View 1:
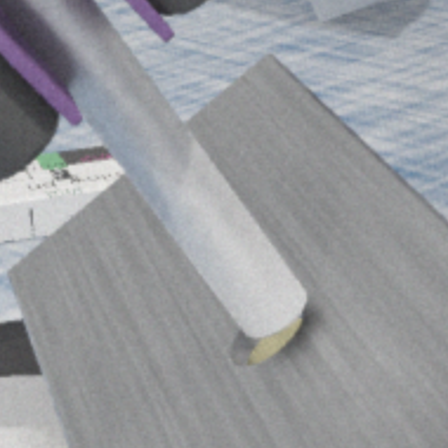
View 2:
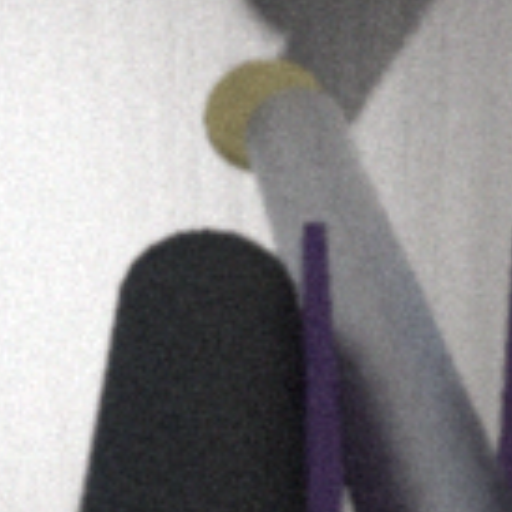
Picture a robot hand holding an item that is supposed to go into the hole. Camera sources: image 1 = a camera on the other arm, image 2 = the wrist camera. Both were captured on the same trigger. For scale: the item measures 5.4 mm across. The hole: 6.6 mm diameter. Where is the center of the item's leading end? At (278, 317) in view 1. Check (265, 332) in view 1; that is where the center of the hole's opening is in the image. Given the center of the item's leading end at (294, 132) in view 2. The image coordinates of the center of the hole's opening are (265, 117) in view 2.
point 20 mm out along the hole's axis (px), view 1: (98, 141)
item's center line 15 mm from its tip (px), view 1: (166, 164)
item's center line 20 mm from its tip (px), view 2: (359, 309)
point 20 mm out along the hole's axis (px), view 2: (288, 293)
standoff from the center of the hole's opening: 0.6 mm
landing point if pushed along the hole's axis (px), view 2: (293, 127)
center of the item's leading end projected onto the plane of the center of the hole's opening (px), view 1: (283, 323)
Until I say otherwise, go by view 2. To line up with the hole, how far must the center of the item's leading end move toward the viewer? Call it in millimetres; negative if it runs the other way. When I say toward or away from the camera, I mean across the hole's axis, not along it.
+0.8
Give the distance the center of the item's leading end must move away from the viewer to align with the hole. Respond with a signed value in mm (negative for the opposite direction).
-0.8
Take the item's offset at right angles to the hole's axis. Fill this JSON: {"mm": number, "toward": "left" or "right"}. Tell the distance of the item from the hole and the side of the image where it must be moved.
{"mm": 1.4, "toward": "left"}
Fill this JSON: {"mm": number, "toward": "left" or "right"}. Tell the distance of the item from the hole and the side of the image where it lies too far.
{"mm": 1.4, "toward": "right"}
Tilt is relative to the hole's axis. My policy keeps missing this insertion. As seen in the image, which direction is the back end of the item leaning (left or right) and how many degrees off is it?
Right, 4 degrees
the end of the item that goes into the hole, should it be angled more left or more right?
right
